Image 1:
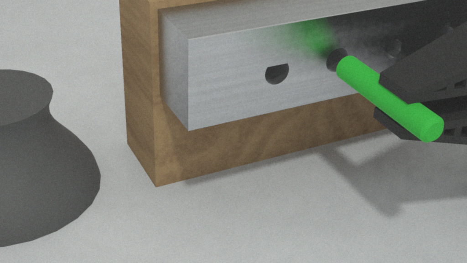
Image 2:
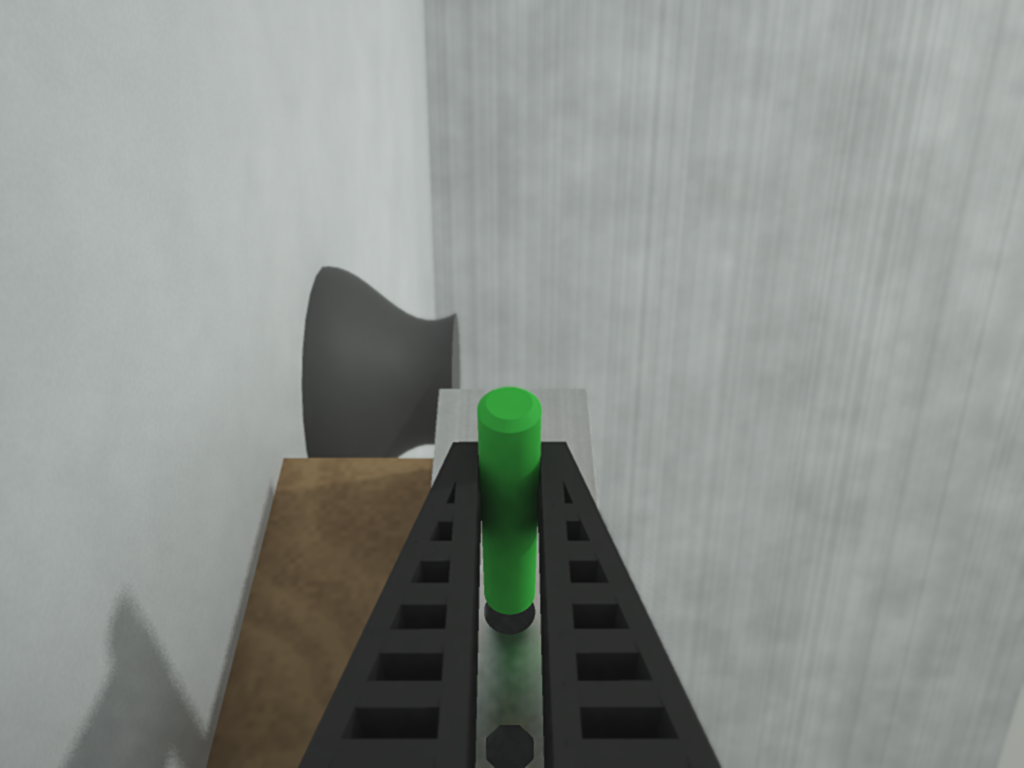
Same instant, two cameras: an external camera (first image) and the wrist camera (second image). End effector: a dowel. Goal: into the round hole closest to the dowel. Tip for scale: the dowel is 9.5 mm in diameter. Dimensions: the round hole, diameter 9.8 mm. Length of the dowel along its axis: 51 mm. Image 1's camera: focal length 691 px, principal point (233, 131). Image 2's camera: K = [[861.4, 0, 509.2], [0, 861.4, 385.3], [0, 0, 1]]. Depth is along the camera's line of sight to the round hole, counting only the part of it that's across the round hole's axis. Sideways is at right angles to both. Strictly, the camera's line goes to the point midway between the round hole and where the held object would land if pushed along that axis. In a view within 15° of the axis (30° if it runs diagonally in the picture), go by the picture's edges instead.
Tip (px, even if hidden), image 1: (344, 65)
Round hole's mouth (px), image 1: (337, 60)
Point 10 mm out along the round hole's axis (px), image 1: (352, 71)
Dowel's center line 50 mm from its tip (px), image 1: (433, 130)
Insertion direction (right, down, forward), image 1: [-0.44, -0.48, 0.76]
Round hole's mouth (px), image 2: (509, 611)
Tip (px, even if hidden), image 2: (509, 595)
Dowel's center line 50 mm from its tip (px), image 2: (509, 405)
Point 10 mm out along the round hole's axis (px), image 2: (509, 581)
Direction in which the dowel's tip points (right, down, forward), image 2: [0.00, 0.72, 0.69]
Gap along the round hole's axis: 5.2 mm
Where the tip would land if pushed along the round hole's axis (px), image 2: (509, 610)
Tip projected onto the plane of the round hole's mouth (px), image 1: (337, 60)
